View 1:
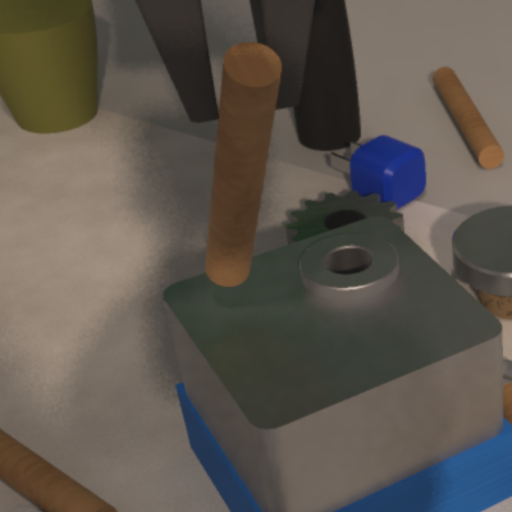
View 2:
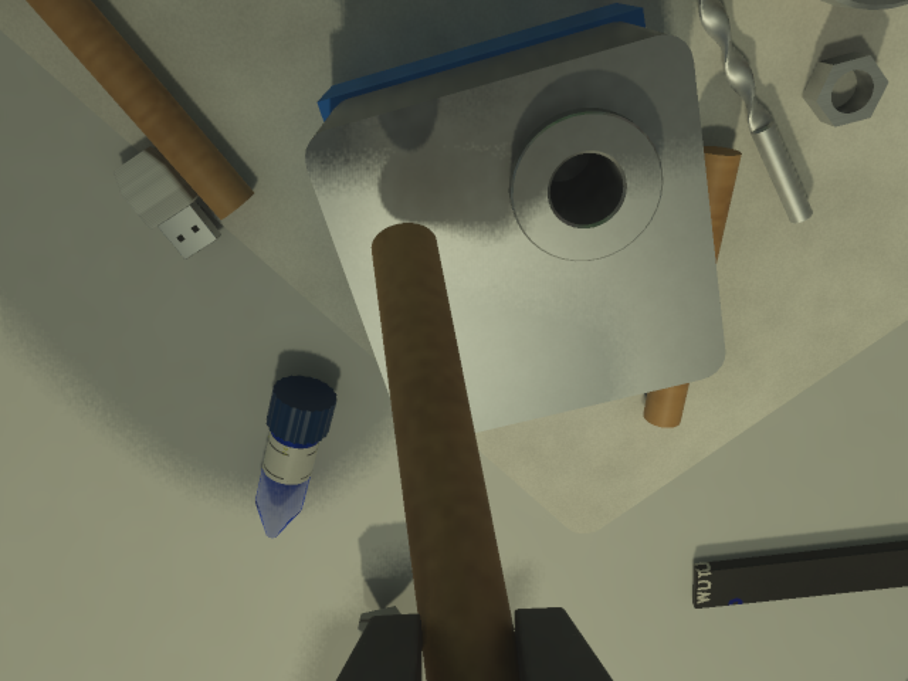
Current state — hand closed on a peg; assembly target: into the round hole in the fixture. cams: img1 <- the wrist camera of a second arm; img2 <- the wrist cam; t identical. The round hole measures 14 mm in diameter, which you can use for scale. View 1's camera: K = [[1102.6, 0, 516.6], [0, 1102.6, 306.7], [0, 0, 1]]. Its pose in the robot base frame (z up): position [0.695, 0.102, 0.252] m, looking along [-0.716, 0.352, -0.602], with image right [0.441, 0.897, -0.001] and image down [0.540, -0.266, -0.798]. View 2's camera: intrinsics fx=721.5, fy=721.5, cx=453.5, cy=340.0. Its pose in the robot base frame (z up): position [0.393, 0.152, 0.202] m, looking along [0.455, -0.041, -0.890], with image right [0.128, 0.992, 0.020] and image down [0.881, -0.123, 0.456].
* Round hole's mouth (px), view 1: (348, 259)
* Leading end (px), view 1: (227, 267)
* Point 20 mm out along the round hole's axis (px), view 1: (342, 201)
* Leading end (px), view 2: (404, 246)
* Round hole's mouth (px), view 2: (587, 190)
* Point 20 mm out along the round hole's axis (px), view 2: (609, 223)
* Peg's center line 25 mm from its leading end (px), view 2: (422, 359)
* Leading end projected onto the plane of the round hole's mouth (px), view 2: (406, 229)
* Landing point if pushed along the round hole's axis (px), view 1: (233, 296)
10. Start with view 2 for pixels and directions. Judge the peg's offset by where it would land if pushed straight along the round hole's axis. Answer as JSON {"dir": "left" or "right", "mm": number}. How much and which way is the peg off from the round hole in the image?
{"dir": "left", "mm": 35}
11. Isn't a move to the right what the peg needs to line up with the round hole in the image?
Yes
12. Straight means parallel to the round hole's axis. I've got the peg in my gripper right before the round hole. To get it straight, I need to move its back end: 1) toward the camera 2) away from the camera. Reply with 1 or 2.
1
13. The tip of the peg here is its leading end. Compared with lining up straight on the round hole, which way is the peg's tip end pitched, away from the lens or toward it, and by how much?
Toward the lens, 29°
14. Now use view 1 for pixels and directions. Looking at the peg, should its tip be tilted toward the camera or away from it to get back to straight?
toward
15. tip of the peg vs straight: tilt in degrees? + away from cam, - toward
+27°
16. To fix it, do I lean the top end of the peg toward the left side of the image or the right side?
Left side
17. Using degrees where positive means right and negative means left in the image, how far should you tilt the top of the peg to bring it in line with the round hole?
-10°
